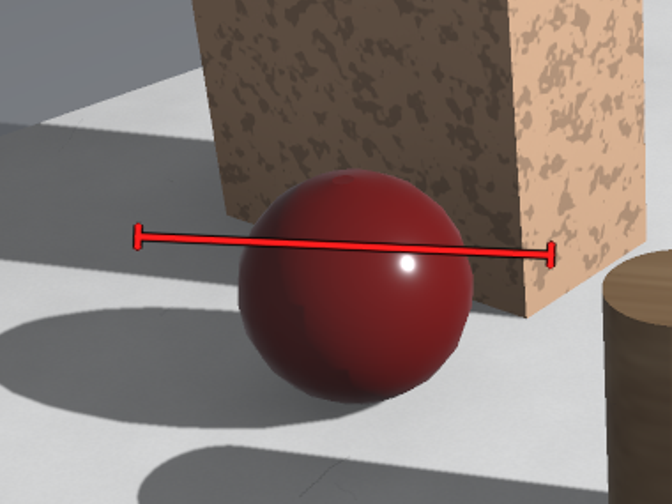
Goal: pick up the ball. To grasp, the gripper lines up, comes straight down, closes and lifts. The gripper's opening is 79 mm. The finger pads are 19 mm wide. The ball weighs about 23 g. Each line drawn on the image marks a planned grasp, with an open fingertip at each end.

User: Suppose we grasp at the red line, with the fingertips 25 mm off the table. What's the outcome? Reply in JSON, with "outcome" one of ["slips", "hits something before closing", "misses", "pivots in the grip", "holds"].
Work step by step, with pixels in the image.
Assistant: Open fingertips: (137, 236) and (550, 254)
Way in: clear.
The fingers overlap it by 17 mm from their tips.
Width at the pads: 40 mm
Once gripped, the pads press on it about 10° from head-on.
Weight: about 23 g
Center of mass: (356, 287), 8 mm horizontally from the middle of where it's gripped
The pads can hold that.
Answer: {"outcome": "holds"}
